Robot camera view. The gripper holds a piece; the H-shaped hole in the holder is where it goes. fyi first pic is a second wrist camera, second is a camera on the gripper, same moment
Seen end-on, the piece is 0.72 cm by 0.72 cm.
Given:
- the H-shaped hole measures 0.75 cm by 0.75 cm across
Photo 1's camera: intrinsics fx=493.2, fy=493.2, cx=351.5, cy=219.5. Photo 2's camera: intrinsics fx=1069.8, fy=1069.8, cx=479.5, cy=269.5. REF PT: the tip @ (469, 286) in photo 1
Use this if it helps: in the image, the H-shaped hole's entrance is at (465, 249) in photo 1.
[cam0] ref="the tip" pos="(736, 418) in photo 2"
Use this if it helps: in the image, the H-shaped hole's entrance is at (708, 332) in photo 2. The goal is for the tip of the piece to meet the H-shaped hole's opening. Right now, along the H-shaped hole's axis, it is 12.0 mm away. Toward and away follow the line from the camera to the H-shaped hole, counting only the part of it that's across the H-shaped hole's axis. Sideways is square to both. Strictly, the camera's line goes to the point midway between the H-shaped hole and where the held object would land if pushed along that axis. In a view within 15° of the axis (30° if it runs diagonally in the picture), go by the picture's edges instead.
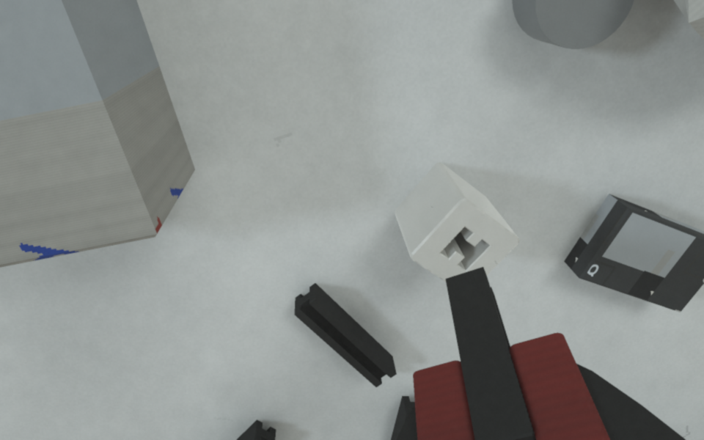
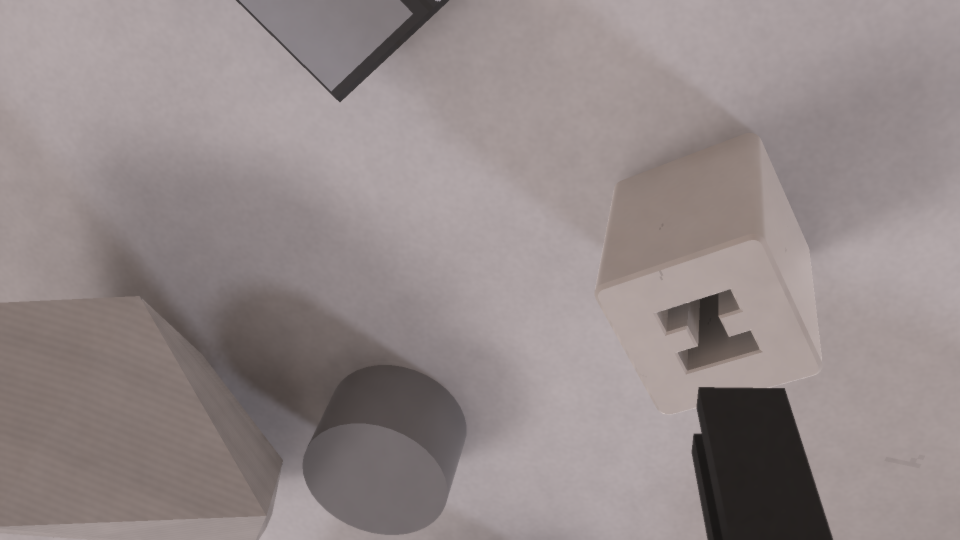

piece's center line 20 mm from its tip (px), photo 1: (490, 369)
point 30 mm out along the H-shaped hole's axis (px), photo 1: (520, 346)
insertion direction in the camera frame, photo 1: [-0.08, -0.44, 0.89]
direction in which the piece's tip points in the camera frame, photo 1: [0.05, -0.52, 0.85]
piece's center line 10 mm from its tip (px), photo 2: (756, 500)
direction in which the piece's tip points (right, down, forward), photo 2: [0.05, -0.52, 0.85]
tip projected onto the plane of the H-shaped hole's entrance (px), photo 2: (736, 337)
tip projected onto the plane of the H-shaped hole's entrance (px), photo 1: (453, 253)

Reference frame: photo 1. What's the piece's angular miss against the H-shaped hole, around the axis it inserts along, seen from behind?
27.5 degrees clockwise

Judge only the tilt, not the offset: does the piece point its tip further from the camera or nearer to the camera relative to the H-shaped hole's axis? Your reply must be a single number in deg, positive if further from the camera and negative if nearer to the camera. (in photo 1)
-0.9

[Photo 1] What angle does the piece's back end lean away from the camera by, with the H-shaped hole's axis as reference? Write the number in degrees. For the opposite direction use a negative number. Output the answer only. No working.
0.9

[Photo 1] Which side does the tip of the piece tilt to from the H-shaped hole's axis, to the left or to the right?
right

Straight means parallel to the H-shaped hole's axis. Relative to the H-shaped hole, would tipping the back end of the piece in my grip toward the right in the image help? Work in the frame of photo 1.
Yes

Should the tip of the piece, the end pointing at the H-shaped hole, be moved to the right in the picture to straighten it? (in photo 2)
Yes
